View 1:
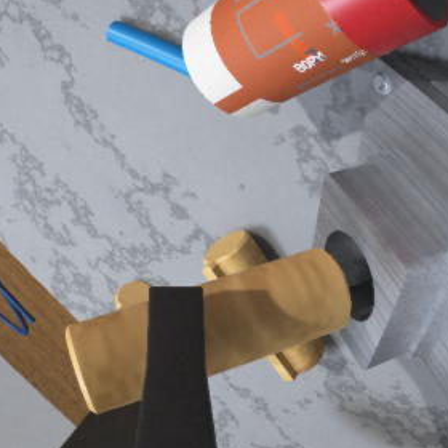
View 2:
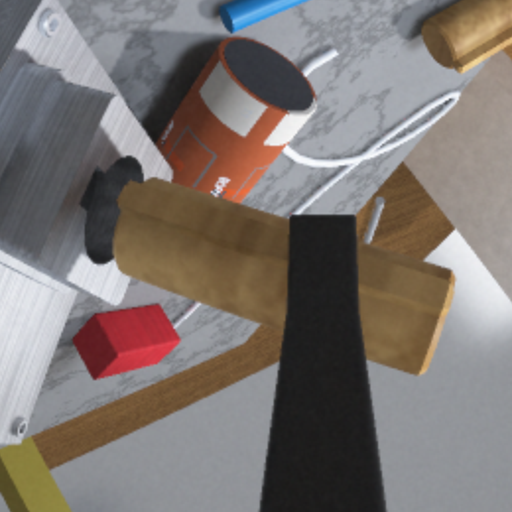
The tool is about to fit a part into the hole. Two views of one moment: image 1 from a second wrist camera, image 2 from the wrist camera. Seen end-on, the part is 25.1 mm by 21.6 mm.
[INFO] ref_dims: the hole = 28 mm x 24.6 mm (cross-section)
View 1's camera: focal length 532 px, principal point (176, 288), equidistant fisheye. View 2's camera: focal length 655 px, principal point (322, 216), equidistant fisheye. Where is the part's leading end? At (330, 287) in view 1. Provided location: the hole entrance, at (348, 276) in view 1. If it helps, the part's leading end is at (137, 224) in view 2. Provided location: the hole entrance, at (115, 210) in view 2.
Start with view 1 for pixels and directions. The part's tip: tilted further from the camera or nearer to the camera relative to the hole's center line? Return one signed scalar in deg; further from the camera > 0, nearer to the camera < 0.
0

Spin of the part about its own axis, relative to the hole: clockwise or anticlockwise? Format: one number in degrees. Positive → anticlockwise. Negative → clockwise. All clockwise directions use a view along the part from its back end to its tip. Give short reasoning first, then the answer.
Across its tip, its midline runs from (314, 257) to (347, 319)
Matched to the hole, that would run from (313, 261) to (349, 315)
So it's rolled about 11° clockwise
=> -11

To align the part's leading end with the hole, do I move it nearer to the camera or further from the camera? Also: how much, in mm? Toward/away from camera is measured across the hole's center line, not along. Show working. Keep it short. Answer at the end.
View 1: tip at (330, 287), hole at (348, 276)
View 2: tip at (137, 224), hole at (115, 210)
Let g be the gap along the axis, d the offset away from view 1's camera, and s the offset downward in view 1
s ≈ 1.2 mm
In view 1 it looks 5.0 mm out along the axis: 0.89 g + 0.46 d = 5.0
In view 2 it looks 5.2 mm out along the axis: 0.9 g - 0.32 d - 0.31 s = 5.2
Solving: g = 6.0 mm, d = -0.7 mm
=> 0.7 mm further
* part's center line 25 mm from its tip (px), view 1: (241, 318)
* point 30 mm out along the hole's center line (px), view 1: (242, 312)
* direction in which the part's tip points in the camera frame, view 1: [0.94, -0.30, 0.15]
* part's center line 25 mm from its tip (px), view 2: (244, 261)
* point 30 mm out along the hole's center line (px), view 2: (242, 254)
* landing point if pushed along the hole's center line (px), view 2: (113, 216)
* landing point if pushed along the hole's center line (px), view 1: (350, 280)
